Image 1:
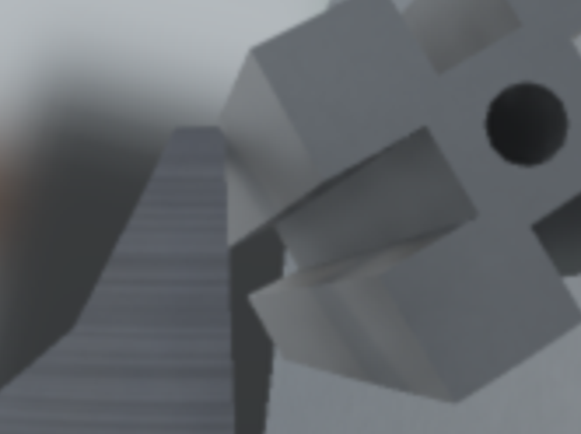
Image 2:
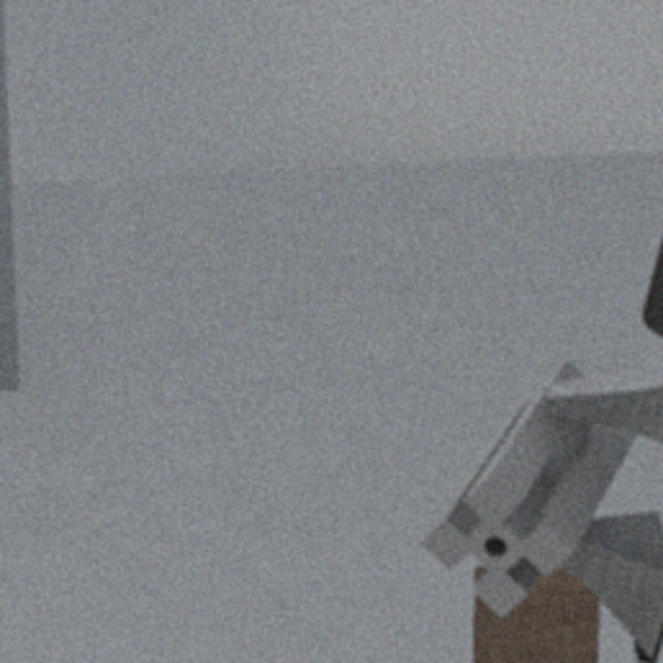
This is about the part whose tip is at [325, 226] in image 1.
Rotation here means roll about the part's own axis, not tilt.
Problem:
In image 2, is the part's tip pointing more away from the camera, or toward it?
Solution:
toward
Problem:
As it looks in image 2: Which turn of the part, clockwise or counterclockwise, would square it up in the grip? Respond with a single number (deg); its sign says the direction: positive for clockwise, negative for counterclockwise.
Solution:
-26.9
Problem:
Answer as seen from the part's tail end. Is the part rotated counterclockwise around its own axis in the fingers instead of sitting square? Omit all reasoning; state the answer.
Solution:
yes
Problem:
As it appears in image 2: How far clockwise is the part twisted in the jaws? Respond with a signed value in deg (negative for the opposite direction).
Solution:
26.9
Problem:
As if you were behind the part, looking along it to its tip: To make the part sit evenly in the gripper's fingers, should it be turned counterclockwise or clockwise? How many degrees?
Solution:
clockwise, 26.9°
